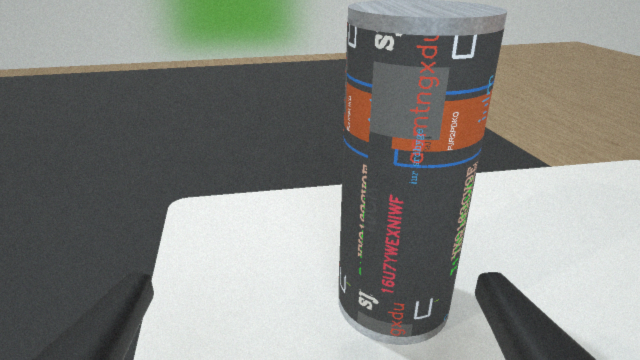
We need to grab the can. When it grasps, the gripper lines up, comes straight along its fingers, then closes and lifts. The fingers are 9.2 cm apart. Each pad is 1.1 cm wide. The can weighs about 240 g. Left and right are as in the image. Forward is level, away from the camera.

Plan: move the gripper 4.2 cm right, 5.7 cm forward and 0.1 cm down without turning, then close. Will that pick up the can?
Yes

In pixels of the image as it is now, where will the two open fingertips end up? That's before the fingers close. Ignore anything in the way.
(306, 190) and (534, 190)

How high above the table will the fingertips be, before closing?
6.6 cm

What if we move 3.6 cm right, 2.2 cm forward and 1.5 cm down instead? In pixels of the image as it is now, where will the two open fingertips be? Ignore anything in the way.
(286, 274) and (552, 273)

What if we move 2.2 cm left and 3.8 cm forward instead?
(128, 213) and (383, 213)

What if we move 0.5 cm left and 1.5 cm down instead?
(145, 322) and (452, 321)

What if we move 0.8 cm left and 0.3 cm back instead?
(120, 291) and (451, 291)

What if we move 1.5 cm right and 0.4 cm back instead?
(200, 293) and (532, 293)

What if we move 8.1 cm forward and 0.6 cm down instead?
(215, 174) and (417, 175)

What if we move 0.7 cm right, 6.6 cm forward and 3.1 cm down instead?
(228, 237) and (432, 237)
